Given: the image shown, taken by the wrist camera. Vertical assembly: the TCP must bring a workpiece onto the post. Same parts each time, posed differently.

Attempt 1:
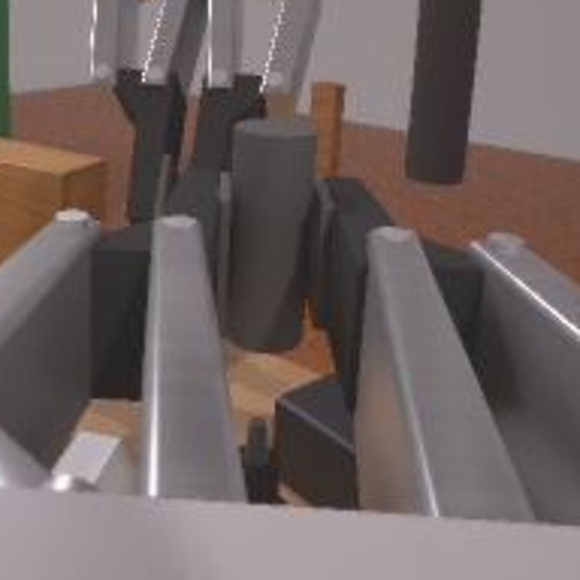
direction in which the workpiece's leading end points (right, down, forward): [-0.04, 0.98, 0.21]

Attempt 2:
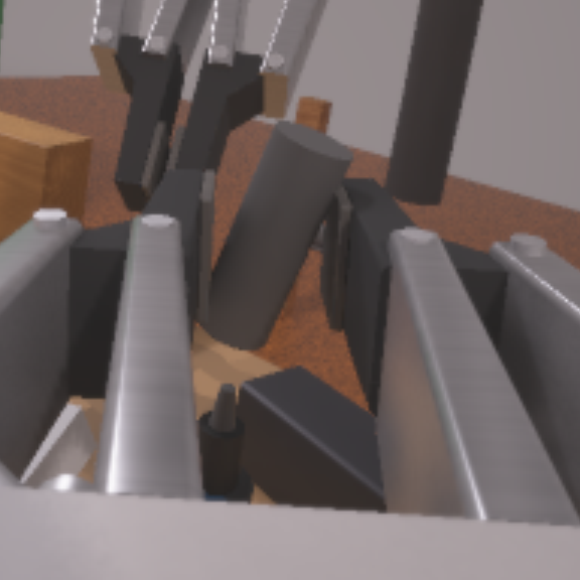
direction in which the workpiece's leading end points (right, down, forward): [-0.35, 0.89, 0.29]

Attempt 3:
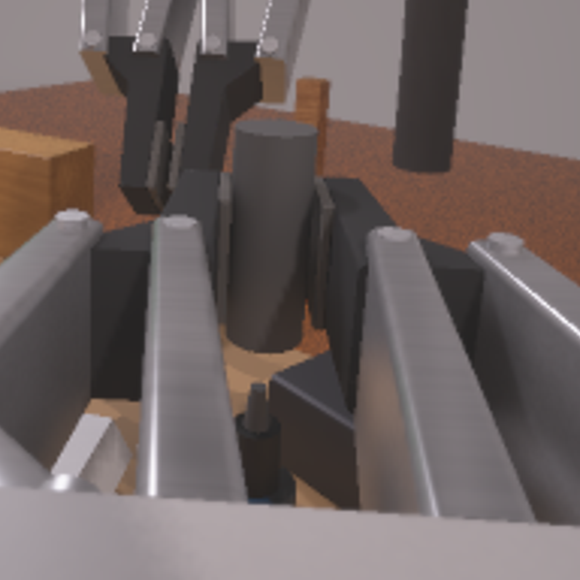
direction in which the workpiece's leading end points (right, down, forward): [-0.04, 0.98, 0.21]

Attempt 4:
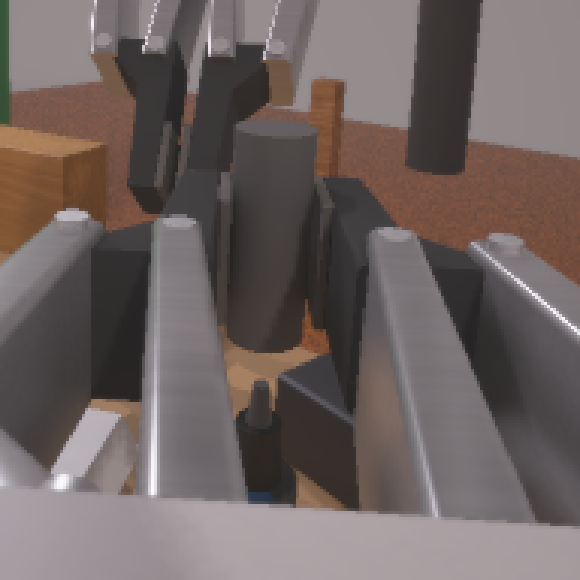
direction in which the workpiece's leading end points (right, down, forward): [-0.04, 0.98, 0.22]

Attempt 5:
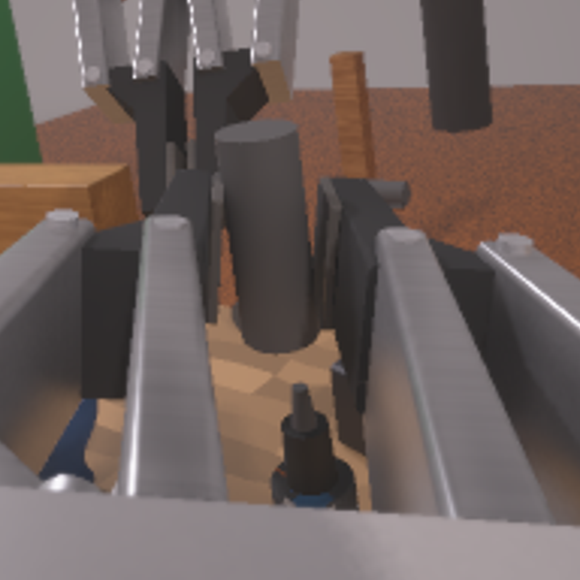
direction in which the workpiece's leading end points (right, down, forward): [0.14, 0.96, 0.24]
